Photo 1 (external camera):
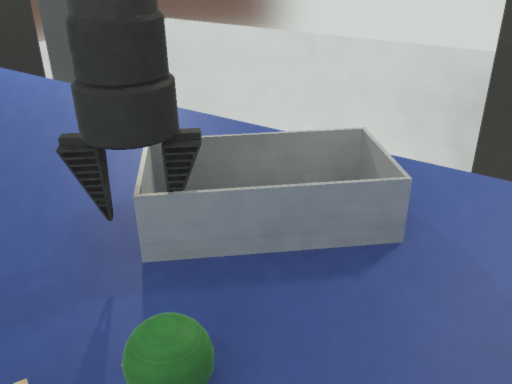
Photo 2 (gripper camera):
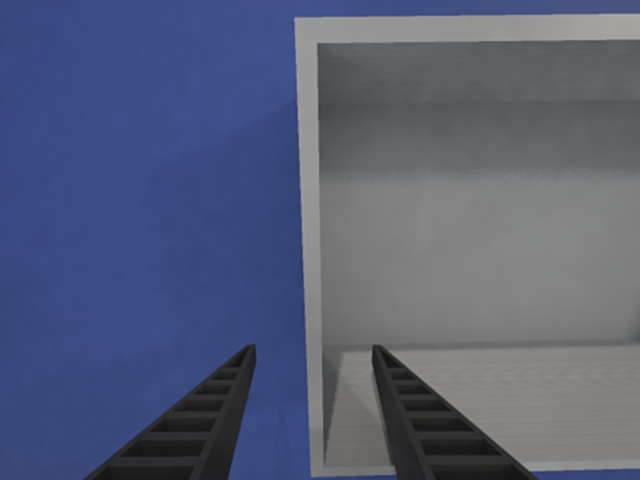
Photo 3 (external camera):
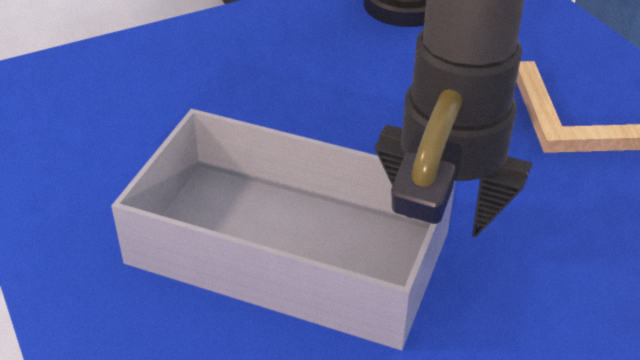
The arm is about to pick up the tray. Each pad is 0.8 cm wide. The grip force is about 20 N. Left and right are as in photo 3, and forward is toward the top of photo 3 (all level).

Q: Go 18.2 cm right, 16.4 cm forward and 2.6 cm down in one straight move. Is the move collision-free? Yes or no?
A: No
